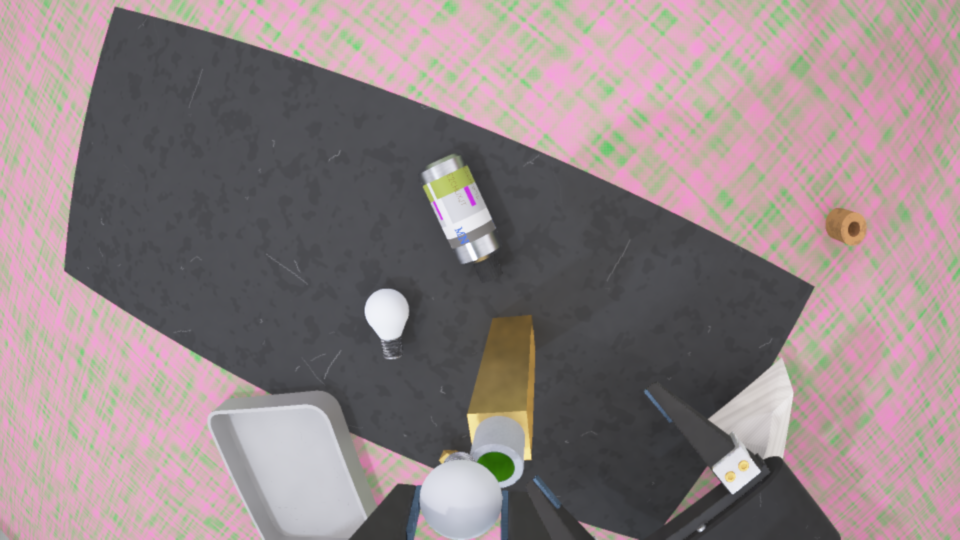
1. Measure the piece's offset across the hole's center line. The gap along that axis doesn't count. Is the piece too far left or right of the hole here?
left
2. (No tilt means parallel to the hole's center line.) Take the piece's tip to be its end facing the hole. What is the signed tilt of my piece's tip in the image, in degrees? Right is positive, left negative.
-7°
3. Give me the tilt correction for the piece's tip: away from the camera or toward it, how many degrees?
Toward the camera, 16°
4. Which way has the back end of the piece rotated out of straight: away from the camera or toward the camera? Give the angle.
Toward the camera, 16°
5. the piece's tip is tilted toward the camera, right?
no
